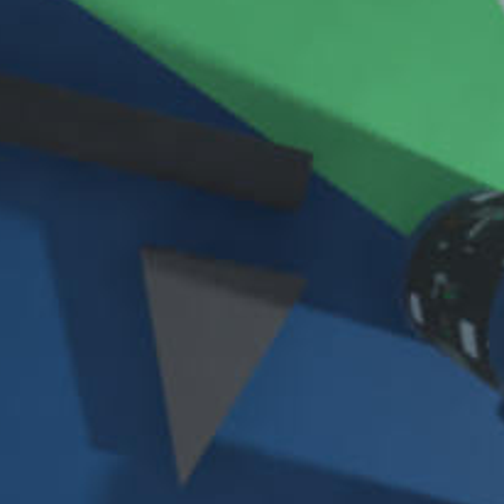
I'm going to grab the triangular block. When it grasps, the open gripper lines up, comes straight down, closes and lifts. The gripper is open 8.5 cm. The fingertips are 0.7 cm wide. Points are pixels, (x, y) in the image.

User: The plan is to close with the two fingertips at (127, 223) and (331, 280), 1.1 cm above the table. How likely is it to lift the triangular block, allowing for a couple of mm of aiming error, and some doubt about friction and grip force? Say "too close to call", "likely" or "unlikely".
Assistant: too close to call
